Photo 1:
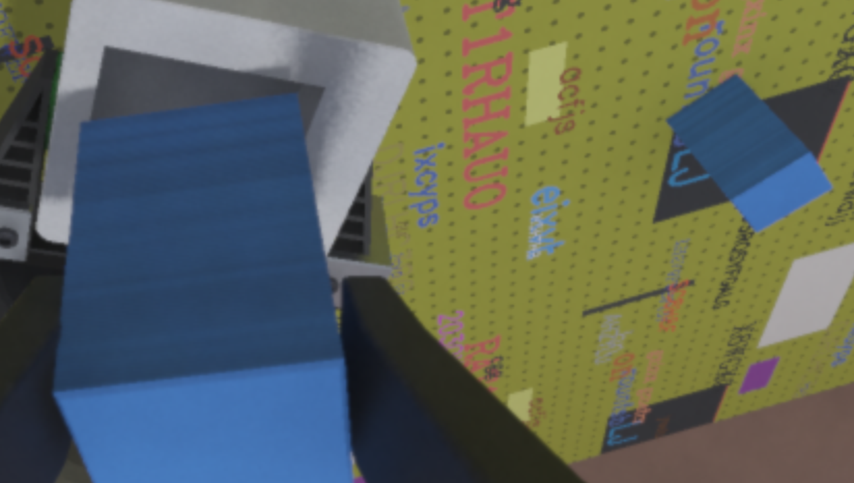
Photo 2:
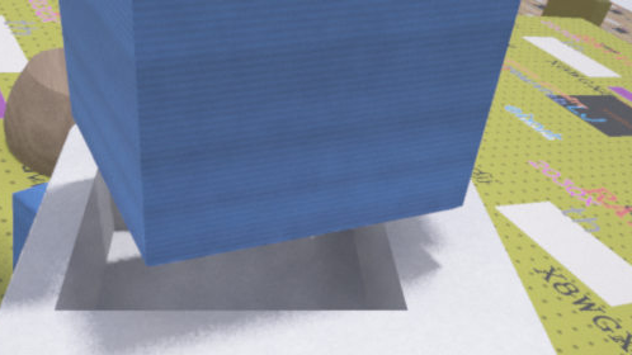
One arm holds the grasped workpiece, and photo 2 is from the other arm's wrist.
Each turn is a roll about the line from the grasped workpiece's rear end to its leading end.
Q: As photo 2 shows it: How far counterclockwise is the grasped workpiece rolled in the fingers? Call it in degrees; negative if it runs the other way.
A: 8.1
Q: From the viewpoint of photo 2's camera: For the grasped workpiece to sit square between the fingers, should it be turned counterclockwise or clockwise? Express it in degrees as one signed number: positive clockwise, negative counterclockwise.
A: 8.1
